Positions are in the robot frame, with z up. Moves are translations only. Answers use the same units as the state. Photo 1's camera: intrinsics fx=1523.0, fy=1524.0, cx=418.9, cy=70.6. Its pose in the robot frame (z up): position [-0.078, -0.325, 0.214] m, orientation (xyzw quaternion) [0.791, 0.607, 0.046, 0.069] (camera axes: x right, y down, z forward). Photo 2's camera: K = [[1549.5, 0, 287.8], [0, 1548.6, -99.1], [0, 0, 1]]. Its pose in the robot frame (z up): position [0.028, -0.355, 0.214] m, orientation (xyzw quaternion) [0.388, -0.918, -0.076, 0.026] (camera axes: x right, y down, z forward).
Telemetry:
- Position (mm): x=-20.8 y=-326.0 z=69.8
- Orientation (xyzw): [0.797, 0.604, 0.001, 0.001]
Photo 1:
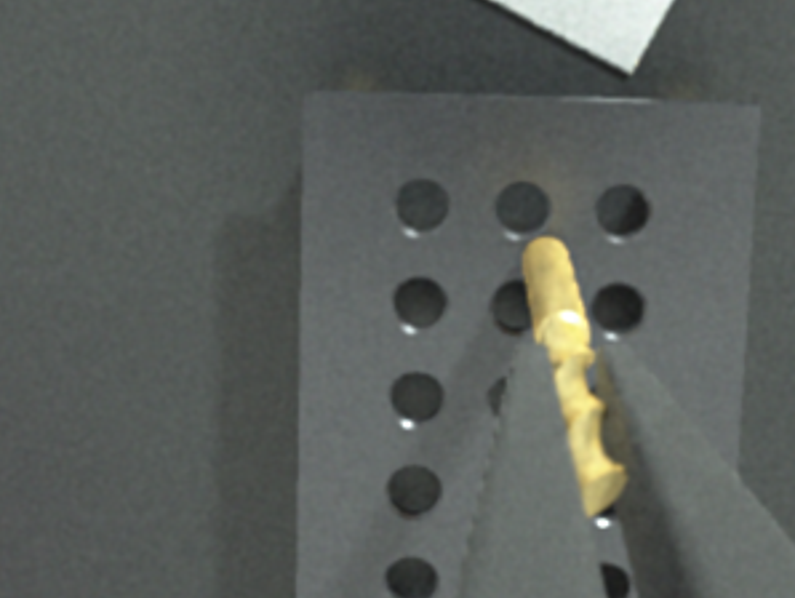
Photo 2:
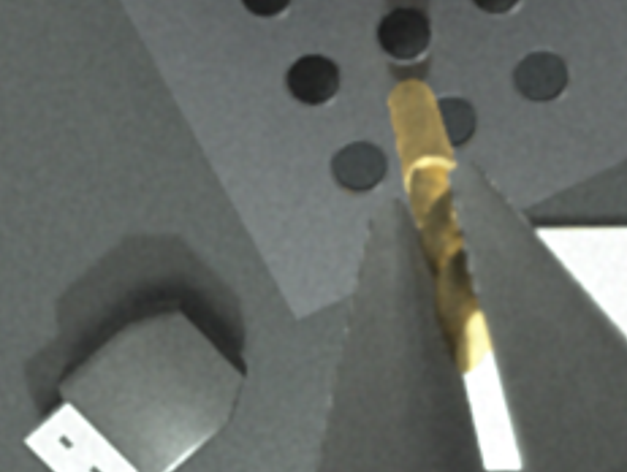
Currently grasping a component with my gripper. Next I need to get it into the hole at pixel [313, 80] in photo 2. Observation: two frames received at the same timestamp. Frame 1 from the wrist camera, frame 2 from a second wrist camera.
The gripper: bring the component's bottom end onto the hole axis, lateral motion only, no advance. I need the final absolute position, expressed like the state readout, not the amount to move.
x=-10.9 y=-318.6 z=69.8

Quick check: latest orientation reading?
[0.797, 0.604, 0.001, 0.001]

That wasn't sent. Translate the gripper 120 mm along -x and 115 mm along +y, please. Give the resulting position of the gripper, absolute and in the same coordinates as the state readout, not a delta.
x=-140.8 y=-211.0 z=69.8
